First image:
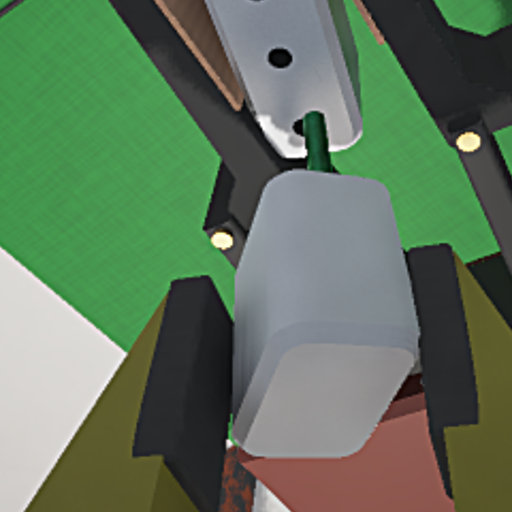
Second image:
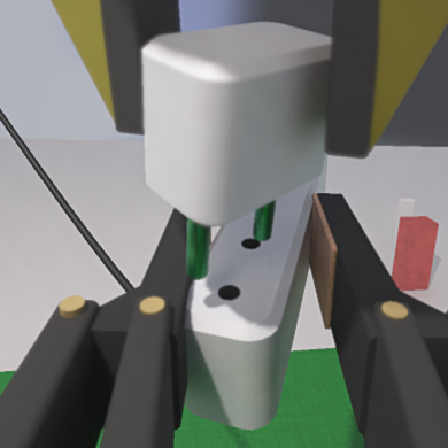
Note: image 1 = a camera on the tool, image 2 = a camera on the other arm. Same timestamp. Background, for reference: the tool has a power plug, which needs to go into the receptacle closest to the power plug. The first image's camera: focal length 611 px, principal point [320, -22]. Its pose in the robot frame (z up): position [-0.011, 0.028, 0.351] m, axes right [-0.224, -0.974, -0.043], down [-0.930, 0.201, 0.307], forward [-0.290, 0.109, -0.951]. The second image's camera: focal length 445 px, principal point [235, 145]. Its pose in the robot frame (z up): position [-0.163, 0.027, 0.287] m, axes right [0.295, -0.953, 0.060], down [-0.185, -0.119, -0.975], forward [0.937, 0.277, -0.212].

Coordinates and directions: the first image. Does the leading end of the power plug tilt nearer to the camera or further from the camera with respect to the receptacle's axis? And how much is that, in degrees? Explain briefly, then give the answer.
If it were straight, the power plug would be seen about 45° from end-on
It's seen about 46° from end-on
Its tail end leans 46 - 45 = 1° further from the camera, so its leading end points nearer to the camera
So: 1 deg nearer
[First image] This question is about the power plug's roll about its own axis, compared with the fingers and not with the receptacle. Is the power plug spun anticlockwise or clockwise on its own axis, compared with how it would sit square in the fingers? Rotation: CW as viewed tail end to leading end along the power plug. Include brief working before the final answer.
Across its leading end, its midline runs from [291, 150] to [311, 153]
Square in the fingers, that would run from [291, 154] to [311, 149]
So it's rolled about 29° clockwise
So: clockwise
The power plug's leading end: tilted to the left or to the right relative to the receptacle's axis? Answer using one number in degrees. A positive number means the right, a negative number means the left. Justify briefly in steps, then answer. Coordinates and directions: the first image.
Leading end at [301, 152]
30 mm back along its center line: [314, 292]
If it were straight, that would be at [292, 289]
The difference has a component of 22.0 px to the right
At about 6.26 px/mm, that's 22.0 / 6.26 = 3.5 mm
Its tail end leans asin(3.5 / 30) = 7° that way, so its leading end points to the left
So: -7
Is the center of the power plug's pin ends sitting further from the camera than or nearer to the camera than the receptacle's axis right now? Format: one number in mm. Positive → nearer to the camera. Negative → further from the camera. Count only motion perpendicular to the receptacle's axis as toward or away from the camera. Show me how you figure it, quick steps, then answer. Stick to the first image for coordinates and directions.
The first image: leading end at [301, 152], receptacle at [292, 94]
The second image: leading end at [231, 254], receptacle at [240, 266]
Let g be the gap along the axis, d the offset away from the first image's camera, and s the offset to the right in the first image
s ≈ 2.6 mm
In the first image it looks 11.3 mm out along the axis: 0.64 g + 0.77 d - 0.01 s = 11.3
In the second image it looks 2.5 mm out along the axis: 0.79 g - 0.5 d - 0.35 s = 2.5
Solving: g = 8.9 mm, d = 7.3 mm
So: -7.3
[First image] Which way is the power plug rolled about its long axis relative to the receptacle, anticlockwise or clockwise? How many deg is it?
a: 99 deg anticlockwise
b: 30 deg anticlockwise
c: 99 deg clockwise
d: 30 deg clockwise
d
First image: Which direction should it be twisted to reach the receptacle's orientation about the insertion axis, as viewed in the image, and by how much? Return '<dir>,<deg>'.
counterclockwise,30
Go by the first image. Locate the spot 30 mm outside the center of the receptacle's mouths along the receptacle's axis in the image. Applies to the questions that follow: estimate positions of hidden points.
[282, 211]
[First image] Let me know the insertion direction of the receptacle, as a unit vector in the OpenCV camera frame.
[0.02, -0.48, 0.88]
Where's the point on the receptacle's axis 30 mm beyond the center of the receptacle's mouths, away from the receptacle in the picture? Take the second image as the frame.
[239, 150]
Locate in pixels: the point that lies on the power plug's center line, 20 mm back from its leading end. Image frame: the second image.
[238, 174]
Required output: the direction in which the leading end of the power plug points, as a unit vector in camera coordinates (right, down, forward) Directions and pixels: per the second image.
[-0.07, 0.89, 0.46]
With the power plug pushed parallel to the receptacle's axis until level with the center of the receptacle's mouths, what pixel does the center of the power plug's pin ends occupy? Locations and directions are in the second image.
[232, 287]
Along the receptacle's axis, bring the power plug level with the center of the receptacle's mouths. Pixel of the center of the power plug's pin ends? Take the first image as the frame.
[303, 121]
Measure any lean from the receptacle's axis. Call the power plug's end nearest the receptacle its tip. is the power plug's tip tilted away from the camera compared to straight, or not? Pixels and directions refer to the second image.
yes
